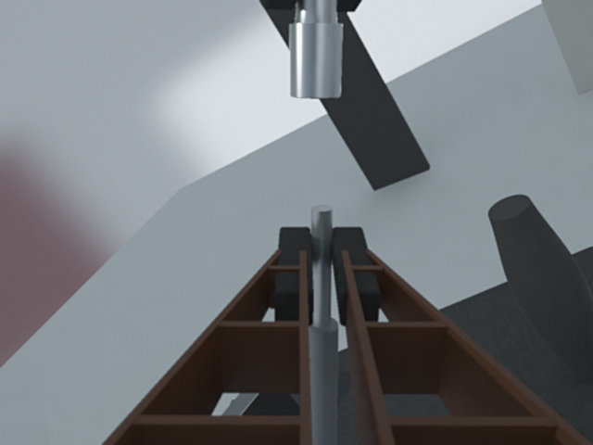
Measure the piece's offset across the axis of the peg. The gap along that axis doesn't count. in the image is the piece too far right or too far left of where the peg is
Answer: too far left
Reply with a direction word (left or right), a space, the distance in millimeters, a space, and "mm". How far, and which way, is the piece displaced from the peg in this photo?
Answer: left 1.9 mm
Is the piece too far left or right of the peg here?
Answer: left
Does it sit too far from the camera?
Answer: Yes.
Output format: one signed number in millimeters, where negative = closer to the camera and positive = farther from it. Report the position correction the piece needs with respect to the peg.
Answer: -3.0
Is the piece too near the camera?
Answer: No
